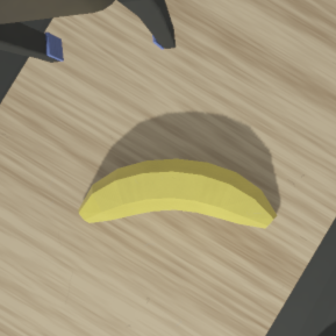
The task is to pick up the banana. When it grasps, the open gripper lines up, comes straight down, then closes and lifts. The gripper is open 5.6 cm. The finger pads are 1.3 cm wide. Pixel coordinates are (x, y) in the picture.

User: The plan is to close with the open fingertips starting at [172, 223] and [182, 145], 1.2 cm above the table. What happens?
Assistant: It's held firmly, and lifts cleanly.
